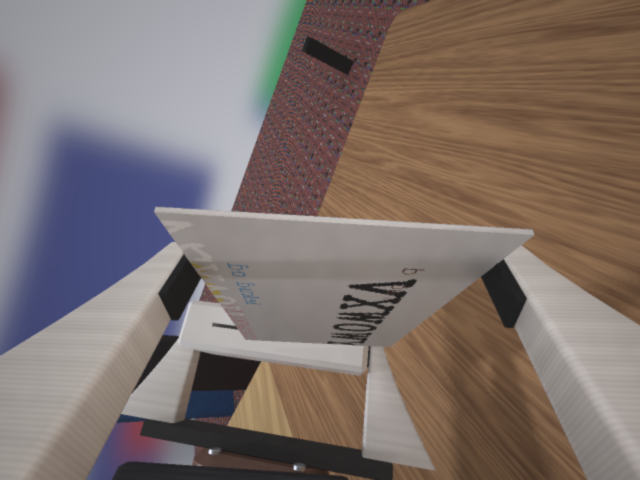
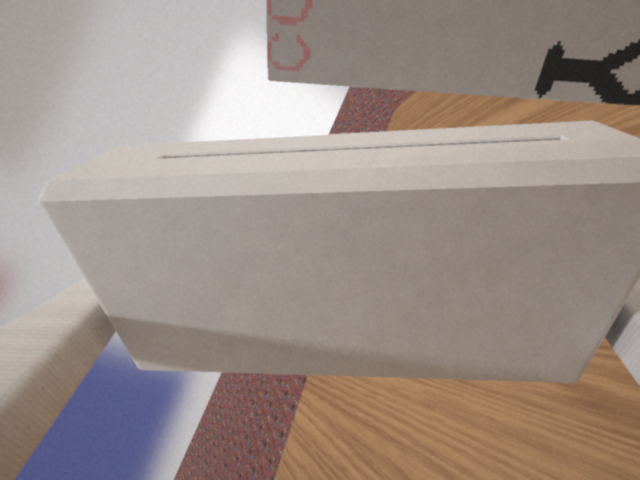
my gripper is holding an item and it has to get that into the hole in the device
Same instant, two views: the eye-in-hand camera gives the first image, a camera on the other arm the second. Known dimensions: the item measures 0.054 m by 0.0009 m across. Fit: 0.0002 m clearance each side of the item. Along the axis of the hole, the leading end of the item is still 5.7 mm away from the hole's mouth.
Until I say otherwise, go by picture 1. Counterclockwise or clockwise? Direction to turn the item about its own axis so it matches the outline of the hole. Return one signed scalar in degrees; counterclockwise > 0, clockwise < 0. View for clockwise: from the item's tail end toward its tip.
-6
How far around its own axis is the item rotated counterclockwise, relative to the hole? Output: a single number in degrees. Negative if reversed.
6
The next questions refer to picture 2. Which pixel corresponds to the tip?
[503, 96]
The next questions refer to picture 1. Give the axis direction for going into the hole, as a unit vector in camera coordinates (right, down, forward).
[0.09, 0.41, 0.91]
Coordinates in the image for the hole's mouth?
[276, 332]
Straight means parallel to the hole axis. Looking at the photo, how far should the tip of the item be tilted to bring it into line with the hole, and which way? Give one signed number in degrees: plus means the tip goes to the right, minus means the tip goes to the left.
8°
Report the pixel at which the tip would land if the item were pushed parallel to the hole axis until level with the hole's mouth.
[319, 344]
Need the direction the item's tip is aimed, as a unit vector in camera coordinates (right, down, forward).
[-0.05, 0.48, 0.88]
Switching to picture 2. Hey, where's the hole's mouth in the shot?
[348, 147]
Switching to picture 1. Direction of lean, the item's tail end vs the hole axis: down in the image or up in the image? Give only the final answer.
Up
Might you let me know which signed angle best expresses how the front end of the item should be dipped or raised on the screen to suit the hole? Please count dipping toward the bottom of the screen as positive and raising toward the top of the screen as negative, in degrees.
-4°
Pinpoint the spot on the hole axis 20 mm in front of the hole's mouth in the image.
[264, 323]
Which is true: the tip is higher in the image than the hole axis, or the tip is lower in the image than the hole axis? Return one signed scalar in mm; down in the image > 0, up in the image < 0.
4.5
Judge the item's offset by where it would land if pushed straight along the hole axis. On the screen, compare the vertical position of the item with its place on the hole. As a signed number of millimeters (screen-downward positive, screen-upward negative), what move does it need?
-4.5 mm
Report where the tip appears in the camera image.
[318, 342]
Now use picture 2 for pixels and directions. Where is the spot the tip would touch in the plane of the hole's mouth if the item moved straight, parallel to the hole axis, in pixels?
[492, 145]
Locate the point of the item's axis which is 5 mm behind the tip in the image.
[518, 46]
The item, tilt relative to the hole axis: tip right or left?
Left
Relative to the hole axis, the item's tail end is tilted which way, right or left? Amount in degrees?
Right, 6 degrees
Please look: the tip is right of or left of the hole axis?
Right
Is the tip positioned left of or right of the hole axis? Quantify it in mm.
Right, 18.0 mm
